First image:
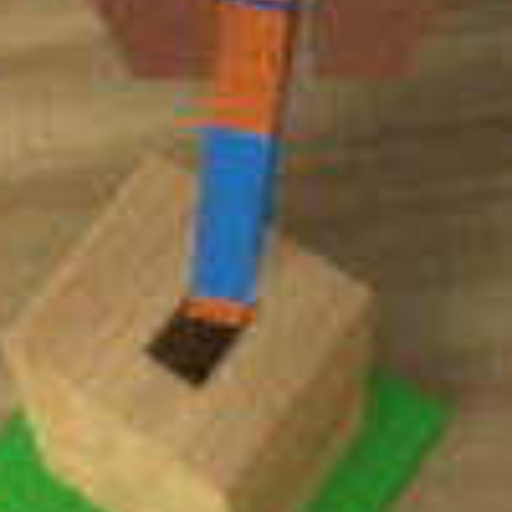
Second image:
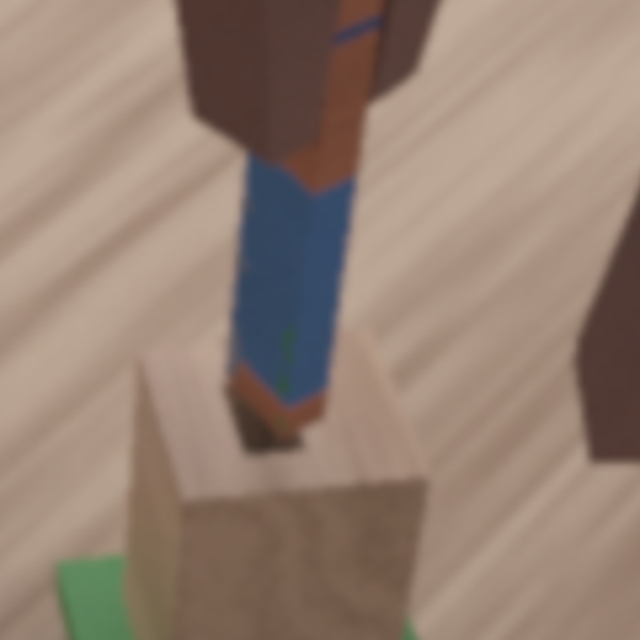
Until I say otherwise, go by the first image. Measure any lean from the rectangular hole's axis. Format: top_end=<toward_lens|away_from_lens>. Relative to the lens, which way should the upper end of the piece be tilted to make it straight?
top_end=toward_lens

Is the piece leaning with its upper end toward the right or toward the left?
Its upper end is leaning toward the right.

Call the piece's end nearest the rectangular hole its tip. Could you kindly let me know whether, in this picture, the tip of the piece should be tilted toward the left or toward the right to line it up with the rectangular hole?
The tip should be tilted toward the right.

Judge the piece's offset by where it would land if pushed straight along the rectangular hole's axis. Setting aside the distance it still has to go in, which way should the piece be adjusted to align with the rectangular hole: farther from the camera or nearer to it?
Nearer

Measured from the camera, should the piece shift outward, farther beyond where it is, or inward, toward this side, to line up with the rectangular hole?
Inward

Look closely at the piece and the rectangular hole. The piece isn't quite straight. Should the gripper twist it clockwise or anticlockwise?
clockwise

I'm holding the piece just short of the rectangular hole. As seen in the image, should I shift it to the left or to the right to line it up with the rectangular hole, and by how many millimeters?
To the left, 2 mm

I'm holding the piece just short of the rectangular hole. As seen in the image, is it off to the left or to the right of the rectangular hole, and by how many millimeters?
To the right, 2 mm

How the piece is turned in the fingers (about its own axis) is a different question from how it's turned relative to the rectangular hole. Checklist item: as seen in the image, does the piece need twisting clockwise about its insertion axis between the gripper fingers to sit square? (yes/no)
No
